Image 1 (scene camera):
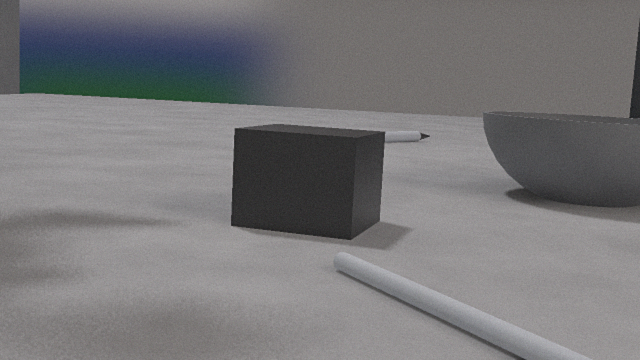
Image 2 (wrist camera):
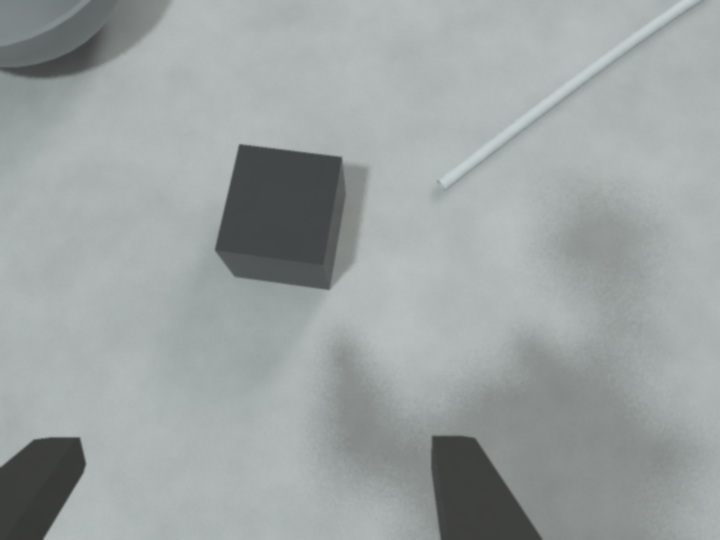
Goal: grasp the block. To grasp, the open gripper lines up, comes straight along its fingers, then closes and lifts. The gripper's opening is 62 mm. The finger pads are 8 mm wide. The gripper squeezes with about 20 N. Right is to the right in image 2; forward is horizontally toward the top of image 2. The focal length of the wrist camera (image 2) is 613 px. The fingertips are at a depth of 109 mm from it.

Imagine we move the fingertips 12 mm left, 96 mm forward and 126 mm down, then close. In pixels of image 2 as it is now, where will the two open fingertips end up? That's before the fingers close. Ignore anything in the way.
(220, 217) and (367, 216)

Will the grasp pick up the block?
Yes
